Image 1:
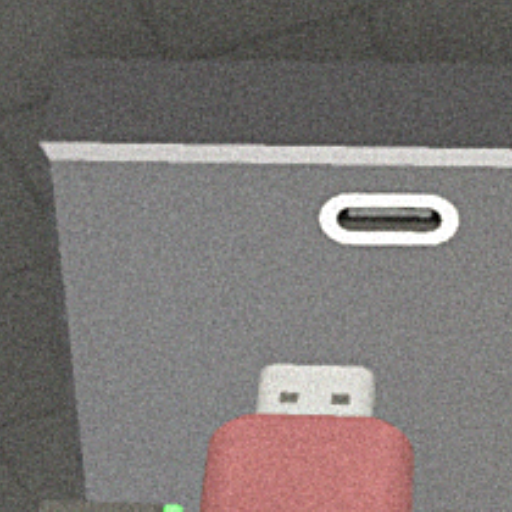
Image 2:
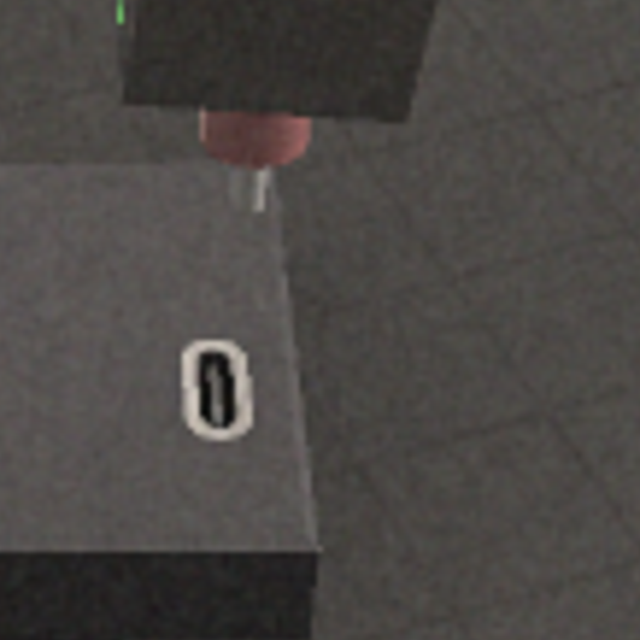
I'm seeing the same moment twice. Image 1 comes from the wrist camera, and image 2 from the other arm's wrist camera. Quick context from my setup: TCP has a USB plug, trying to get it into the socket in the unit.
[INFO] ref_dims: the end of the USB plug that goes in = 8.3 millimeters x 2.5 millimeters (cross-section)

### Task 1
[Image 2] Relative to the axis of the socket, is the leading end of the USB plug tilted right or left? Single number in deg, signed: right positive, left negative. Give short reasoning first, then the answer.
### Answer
Leading end at [245, 178]
10 mm back along its center line: [252, 79]
If it were straight, that would be at [252, 79]
The difference has a component of 0.0 px right
At about 13.65 px/mm, that's 0.0 / 13.65 = 0.0 mm
Its back end leans asin(0.0 / 10) = 0° that way
Answer: 0
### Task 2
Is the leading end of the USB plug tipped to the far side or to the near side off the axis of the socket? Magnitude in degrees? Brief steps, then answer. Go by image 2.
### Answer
Leading end at [245, 178]
10 mm back along its center line: [252, 79]
If it were straight, that would be at [252, 79]
The difference has a component of 0.0 px to the far side
At about 8.77 px/mm, that's 0.0 / 8.77 = 0.0 mm
Its back end leans asin(0.0 / 10) = 0° that way
Answer: 0 degrees
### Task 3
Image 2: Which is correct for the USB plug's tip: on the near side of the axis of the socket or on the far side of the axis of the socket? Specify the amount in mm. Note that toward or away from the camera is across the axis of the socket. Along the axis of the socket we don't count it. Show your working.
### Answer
Image 2: leading end at [245, 178], socket at [216, 389]
Image 1: leading end at [317, 375], socket at [389, 219]
Let g be the gap along the axis, d the offset away from image 2's camera, and s the offset to the right in image 2
s ≈ 1.0 mm
In image 2 it looks 16.1 mm out along the axis: 0.7 g + 0.71 d = 16.1
In image 1 it looks -4.6 mm across the axis (right is positive): -1.0 d + 0.08 s = -4.6
Solving: g = 18.3 mm, d = 4.7 mm
Answer: Far side, 4.7 mm
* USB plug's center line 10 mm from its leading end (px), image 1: [308, 486]
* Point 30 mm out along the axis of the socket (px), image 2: [236, 101]
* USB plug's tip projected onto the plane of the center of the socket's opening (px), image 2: [232, 347]
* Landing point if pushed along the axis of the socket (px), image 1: [331, 203]
